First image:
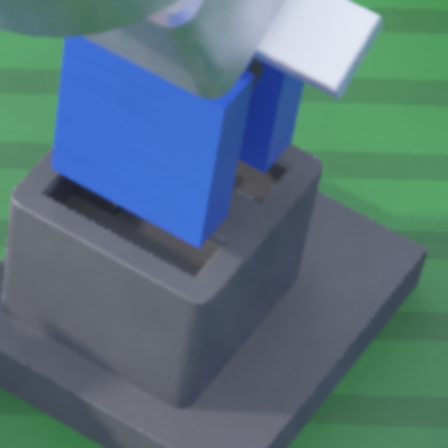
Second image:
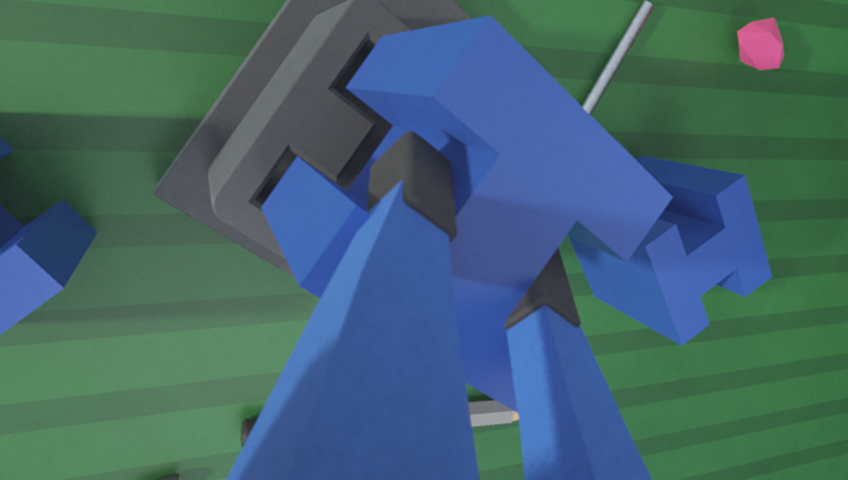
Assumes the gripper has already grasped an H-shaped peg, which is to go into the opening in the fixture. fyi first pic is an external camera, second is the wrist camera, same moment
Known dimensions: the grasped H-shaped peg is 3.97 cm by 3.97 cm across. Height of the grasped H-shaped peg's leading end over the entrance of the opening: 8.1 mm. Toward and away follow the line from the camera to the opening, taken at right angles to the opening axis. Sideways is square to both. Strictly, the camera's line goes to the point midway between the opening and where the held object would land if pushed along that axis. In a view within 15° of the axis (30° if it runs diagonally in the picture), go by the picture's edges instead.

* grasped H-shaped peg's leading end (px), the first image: (171, 155)
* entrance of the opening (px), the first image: (167, 179)
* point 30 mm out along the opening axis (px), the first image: (182, 88)
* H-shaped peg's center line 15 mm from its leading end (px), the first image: (179, 109)
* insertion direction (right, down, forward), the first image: [0.00, 0.57, 0.82]
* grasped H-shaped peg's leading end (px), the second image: (400, 180)
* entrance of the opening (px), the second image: (388, 175)
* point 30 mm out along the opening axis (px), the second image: (440, 203)
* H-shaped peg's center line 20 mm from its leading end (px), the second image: (437, 200)
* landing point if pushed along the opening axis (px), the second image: (388, 174)
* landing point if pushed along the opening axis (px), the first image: (167, 179)
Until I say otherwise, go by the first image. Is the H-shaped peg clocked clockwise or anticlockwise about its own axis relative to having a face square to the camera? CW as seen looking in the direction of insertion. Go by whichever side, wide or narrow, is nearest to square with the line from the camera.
clockwise
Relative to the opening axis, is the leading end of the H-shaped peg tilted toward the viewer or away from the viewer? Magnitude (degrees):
0 degrees
